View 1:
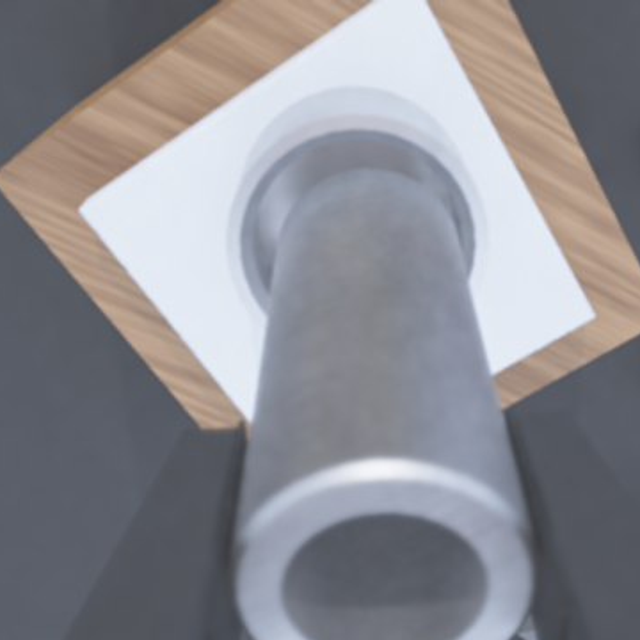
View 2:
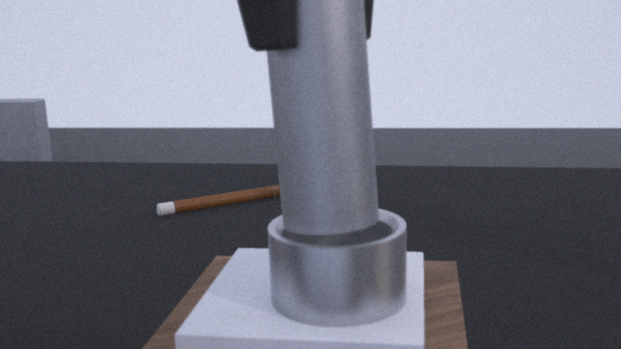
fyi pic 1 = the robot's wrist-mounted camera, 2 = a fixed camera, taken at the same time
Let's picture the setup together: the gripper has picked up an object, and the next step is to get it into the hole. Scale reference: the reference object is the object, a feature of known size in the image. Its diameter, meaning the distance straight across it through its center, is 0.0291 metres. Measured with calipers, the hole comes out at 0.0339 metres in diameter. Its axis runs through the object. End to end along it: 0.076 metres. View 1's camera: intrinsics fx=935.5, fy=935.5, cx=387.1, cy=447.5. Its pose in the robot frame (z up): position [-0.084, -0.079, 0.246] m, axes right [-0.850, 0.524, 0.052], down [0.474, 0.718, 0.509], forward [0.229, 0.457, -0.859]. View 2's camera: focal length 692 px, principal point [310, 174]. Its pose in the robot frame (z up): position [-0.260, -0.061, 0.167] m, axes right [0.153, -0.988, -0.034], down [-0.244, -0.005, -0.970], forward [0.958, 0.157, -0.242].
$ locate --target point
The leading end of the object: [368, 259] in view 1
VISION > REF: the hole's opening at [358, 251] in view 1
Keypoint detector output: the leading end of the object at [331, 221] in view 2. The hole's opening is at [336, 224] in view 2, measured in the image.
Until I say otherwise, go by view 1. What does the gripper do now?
Tilt the object's back end 5° towards the camera, pivoting on its tip. Then guide it straight in.
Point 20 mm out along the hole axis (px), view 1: [362, 297]
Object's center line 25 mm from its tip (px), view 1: [372, 334]
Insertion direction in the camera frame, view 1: [-0.05, -0.51, 0.86]
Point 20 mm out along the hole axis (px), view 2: [335, 160]
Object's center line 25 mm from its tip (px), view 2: [324, 140]
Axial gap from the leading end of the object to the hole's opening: 0.13 cm
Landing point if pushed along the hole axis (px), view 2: [331, 225]
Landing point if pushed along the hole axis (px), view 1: [368, 256]
